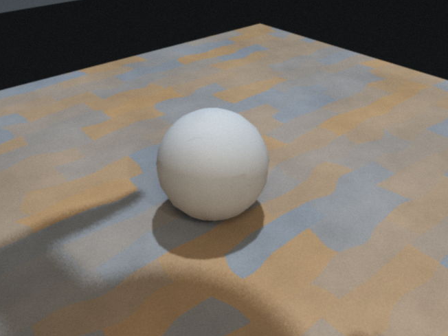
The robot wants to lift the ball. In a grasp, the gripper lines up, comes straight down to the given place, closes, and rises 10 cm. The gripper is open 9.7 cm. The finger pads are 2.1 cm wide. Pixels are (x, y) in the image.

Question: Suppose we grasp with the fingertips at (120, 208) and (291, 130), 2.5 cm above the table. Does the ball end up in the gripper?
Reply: Yes.
